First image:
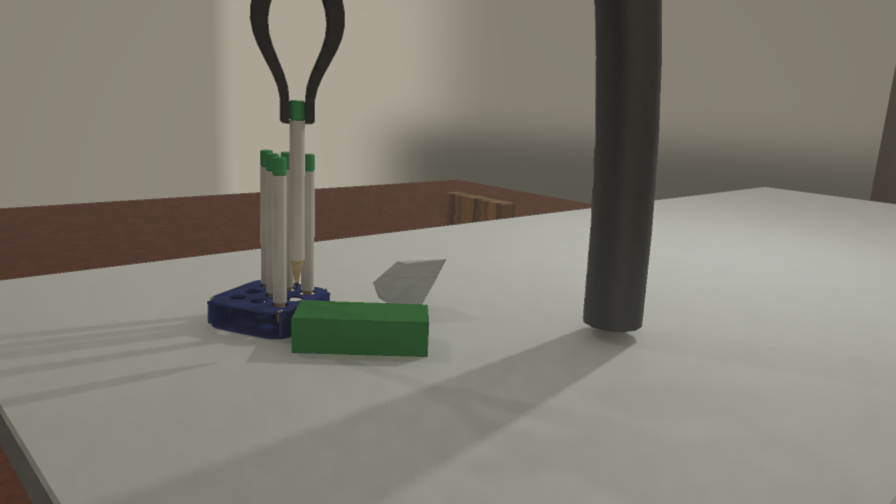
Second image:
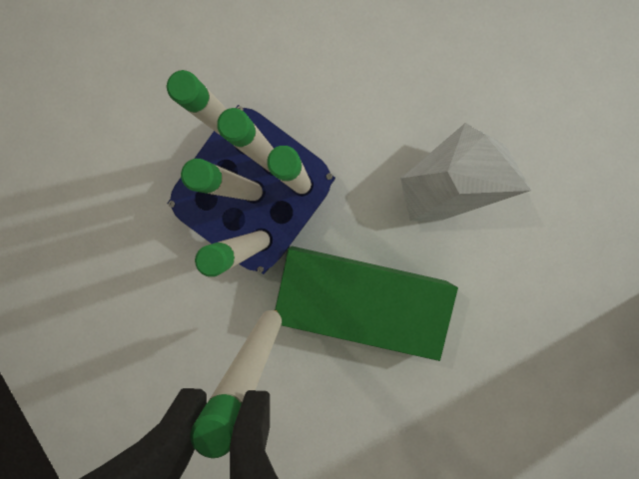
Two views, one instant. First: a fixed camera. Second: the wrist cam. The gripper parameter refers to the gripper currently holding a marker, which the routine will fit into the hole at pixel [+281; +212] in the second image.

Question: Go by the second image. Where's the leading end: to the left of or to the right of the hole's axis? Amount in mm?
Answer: 1.1 mm left
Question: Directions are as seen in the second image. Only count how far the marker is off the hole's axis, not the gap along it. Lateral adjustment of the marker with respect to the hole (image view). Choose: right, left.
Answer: Right
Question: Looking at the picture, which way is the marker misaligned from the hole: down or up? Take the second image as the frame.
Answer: Down
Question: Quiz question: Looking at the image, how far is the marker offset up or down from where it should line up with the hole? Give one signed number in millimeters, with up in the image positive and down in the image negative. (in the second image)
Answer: -56.8 mm
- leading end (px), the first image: [296, 289]
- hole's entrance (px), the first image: [294, 298]
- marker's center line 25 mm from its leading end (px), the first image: [296, 259]
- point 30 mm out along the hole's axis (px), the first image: [294, 265]
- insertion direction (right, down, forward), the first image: [-0.05, 0.97, 0.22]
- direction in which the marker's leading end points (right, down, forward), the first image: [-0.05, 0.97, 0.22]
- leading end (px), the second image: [275, 310]
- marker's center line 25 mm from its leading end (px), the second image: [270, 321]
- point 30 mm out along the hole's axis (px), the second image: [276, 212]
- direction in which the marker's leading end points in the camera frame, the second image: [0.01, -0.06, 1.00]
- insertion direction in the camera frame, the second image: [0.01, -0.06, 1.00]
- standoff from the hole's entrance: 24.7 mm
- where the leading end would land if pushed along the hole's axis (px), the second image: [280, 302]
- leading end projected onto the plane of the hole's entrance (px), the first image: [296, 319]
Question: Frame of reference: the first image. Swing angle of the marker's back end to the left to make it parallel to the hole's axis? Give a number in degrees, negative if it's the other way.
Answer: 0.0
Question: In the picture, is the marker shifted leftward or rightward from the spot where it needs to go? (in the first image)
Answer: It's shifted rightward.
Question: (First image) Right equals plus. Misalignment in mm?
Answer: 2.3 mm
